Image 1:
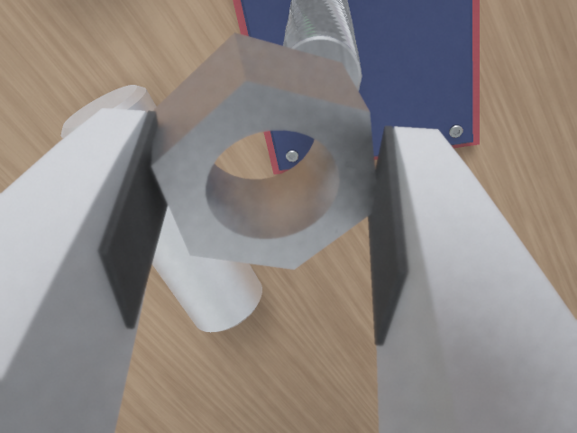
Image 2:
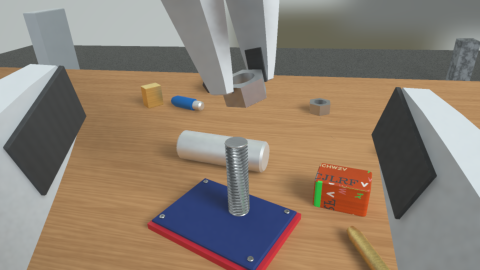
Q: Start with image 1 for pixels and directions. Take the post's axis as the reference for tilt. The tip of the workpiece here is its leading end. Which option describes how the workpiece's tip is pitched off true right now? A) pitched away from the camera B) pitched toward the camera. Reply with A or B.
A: B

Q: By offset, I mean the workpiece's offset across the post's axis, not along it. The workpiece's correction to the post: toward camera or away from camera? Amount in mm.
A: Away from camera, 2 mm.

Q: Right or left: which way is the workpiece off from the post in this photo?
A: It's off to the left.

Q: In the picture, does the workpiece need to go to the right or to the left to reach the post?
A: It needs to go to the right.

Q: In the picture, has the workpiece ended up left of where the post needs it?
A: Yes

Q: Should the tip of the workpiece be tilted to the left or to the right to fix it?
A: The tip should be tilted to the right.

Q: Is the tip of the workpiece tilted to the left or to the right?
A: The tip is tilted to the left.

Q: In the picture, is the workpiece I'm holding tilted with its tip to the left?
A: Yes
